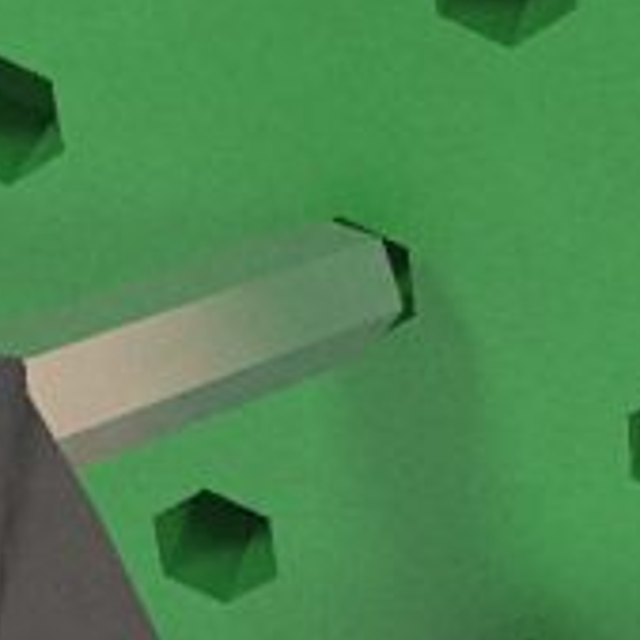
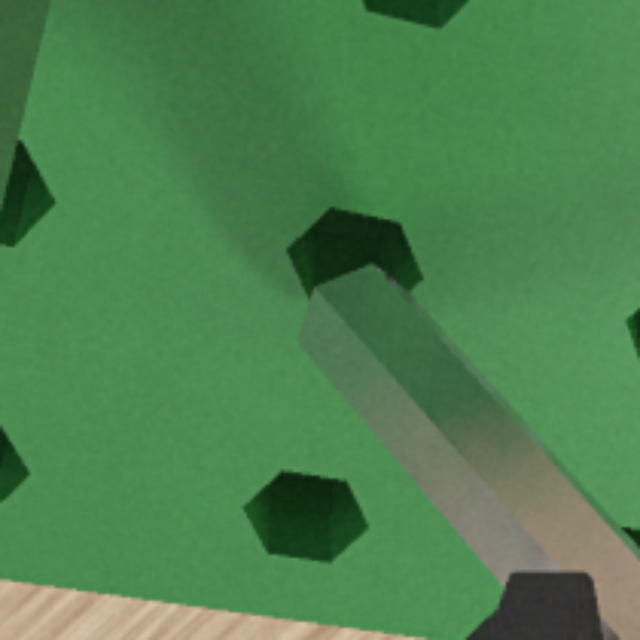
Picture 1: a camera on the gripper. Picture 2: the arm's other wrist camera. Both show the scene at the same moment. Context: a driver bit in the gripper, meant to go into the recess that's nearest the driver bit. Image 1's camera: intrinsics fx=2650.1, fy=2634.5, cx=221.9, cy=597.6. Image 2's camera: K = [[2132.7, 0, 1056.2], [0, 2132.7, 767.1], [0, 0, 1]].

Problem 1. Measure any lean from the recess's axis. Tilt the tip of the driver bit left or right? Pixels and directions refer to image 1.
Left
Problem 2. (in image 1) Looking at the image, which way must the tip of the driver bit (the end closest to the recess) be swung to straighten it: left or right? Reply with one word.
left
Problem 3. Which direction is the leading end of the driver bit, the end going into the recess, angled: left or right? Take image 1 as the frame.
right
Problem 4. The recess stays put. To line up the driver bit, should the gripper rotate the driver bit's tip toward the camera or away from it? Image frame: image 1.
Rotate the tip 2° toward the camera.
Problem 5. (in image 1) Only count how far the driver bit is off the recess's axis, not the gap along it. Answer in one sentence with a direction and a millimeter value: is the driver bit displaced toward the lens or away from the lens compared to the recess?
It is displaced 2.0 mm toward the lens.
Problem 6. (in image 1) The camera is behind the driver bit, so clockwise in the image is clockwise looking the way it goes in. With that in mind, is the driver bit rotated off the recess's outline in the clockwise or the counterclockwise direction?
It's rotated off in the counterclockwise direction.
